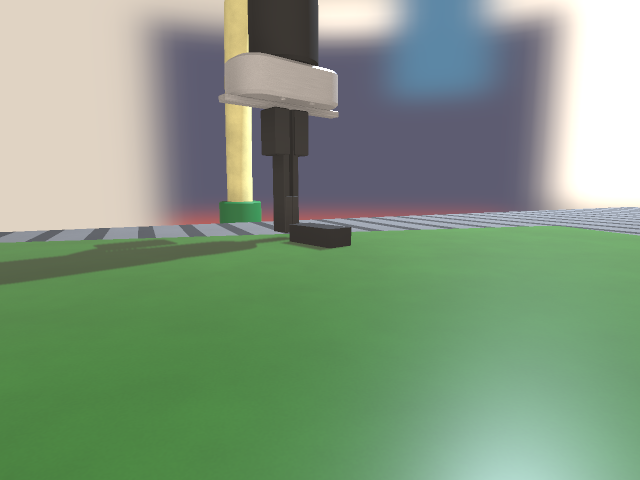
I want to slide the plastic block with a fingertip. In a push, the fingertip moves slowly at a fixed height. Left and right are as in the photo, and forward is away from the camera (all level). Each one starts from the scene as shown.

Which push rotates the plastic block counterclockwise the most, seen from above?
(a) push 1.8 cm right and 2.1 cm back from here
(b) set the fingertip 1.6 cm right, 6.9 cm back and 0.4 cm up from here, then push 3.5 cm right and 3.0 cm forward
(b)
